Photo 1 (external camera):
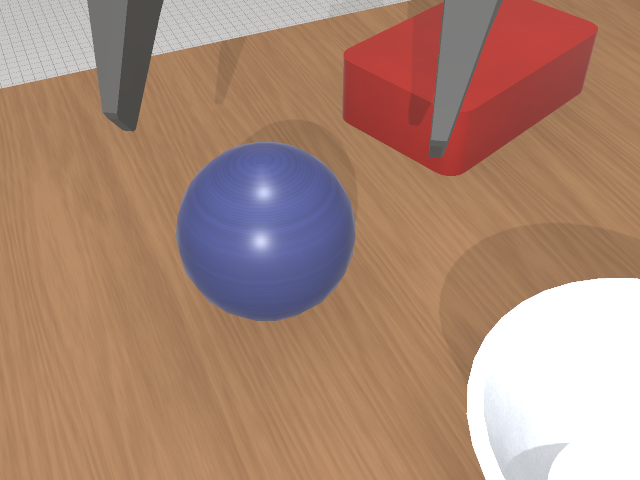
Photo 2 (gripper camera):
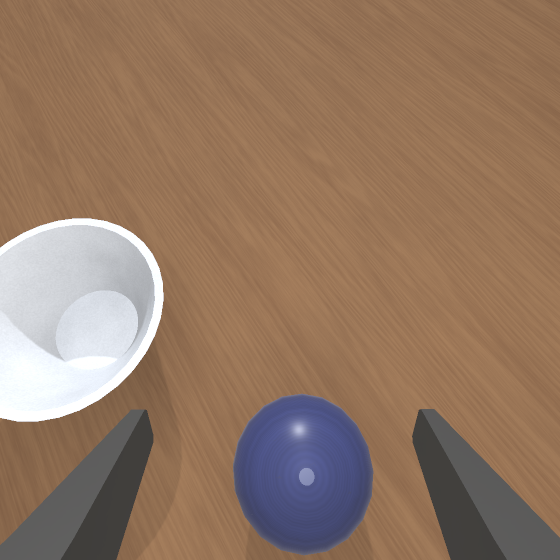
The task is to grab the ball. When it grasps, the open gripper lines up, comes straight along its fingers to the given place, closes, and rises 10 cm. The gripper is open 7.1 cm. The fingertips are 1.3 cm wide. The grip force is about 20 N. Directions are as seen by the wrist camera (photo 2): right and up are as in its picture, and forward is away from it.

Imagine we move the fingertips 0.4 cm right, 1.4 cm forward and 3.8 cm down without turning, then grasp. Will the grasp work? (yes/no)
no

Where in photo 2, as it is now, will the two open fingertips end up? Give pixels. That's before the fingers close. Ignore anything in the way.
(179, 526) and (410, 527)

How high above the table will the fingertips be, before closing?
4.0 cm
